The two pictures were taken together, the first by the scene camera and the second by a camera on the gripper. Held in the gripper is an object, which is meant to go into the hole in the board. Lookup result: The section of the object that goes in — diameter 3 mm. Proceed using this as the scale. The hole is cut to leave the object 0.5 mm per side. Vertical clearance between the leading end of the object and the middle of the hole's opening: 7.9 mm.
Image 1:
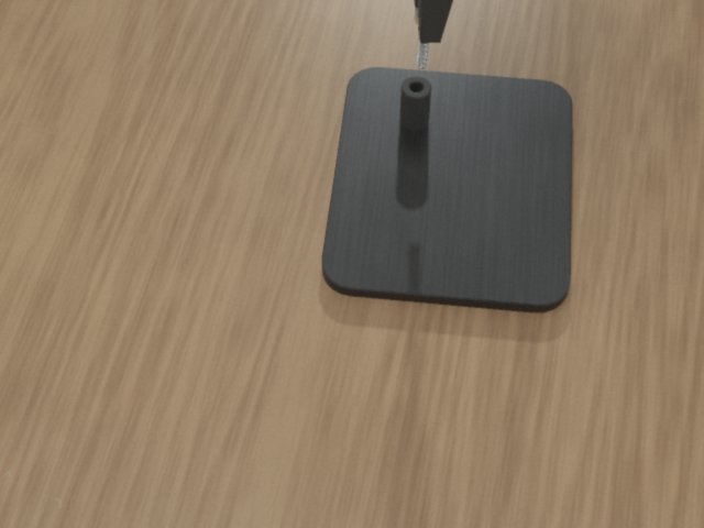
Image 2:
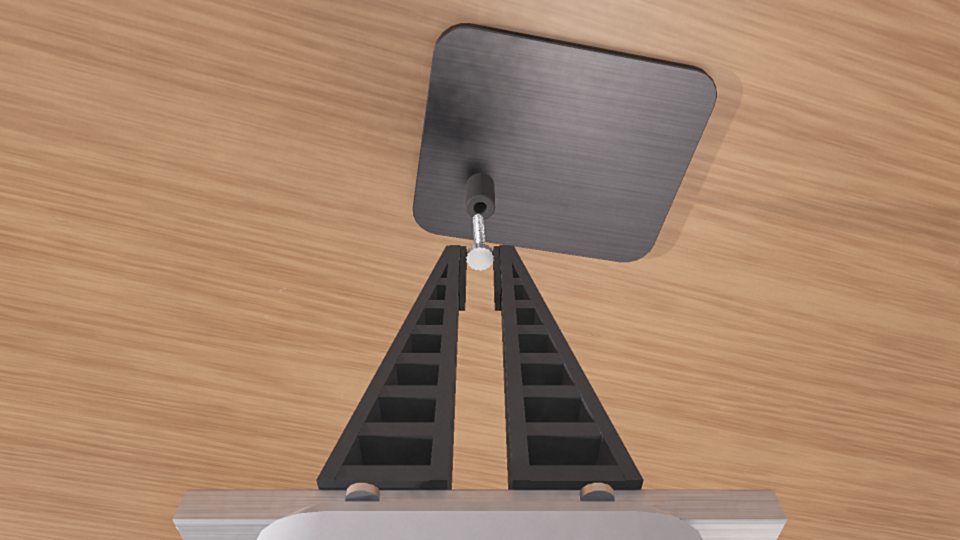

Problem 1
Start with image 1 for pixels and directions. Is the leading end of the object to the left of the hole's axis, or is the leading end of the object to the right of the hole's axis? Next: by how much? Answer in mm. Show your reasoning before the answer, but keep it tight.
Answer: Tip at x=421, y=65, hole at x=416, y=86
Gap along the axis ≈ 7.9 mm
Pushed straight in, it lands at x=420, y=84
Its miss has a component of 4.1 px right
Scale that way ≈ 3.42 px/mm
Offset = 4.1 / 3.42 = 1.2 mm
Answer: Right, 1.2 mm
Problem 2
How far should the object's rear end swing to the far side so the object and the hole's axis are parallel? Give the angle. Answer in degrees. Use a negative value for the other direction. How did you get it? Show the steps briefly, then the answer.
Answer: If it were straight, the object would be seen about 44° from end-on
It's seen about 43° from end-on
Its rear end leans 44 - 43 = 1° to the near side, so its tip points to the far side
Answer: 1
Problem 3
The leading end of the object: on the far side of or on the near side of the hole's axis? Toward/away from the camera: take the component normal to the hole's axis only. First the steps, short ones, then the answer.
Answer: Image 1: tip at x=421, y=65, hole at x=416, y=86
Image 2: tip at x=478, y=218, hole at x=480, y=208
Let g be the gap along the axis, d the offset away from image 1's camera, and s the offset to the right in image 1
s ≈ 1.2 mm
In image 1 it looks 6.0 mm out along the axis: 0.68 g + 0.73 d = 6.0
In image 2 it looks -0.7 mm across the axis (right is positive): -0.99 d + 0.15 s = -0.7
Solving: g = 7.9 mm, d = 0.9 mm
Answer: Far side
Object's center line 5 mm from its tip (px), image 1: x=423, y=53
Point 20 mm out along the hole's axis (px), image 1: x=419, y=37
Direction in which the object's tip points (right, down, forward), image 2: [-0.03, -0.57, 0.82]
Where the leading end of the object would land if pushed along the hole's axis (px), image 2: x=478, y=204
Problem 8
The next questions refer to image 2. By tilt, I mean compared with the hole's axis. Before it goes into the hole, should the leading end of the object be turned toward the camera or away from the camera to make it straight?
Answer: toward
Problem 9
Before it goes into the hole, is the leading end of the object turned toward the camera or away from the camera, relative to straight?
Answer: away
